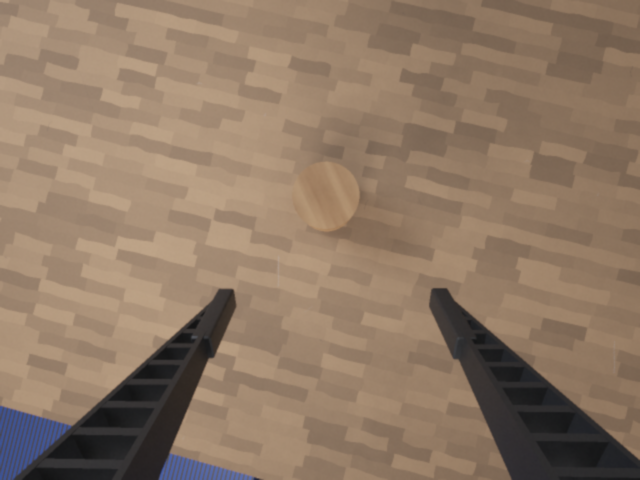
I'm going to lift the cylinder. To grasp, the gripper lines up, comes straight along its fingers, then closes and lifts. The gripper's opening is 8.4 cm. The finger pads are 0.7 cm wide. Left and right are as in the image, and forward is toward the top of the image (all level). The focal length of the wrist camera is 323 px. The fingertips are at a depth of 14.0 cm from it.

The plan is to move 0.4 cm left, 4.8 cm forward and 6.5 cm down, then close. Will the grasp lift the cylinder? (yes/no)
yes

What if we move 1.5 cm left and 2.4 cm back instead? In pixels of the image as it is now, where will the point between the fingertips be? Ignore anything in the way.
(297, 352)

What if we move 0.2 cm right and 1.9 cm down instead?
(336, 291)

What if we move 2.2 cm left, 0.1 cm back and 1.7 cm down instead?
(286, 293)

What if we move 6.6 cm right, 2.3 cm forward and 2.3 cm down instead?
(463, 244)

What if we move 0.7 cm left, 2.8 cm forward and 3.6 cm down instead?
(318, 235)

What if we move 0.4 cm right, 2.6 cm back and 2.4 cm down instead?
(339, 340)

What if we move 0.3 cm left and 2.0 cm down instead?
(326, 290)

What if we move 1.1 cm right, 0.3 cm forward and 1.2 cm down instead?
(354, 287)
